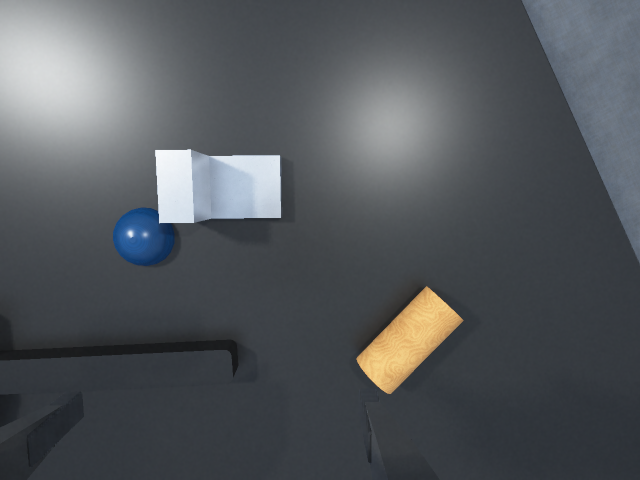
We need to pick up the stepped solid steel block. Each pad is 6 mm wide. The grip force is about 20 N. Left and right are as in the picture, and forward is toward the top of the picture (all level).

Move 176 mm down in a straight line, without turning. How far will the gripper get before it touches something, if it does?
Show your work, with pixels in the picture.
Path of the gripper's tip: [221, 402] to [275, 283]
Height above the table: 200 mm to 24 mm
Nothing is in the way.
Answer: All the way
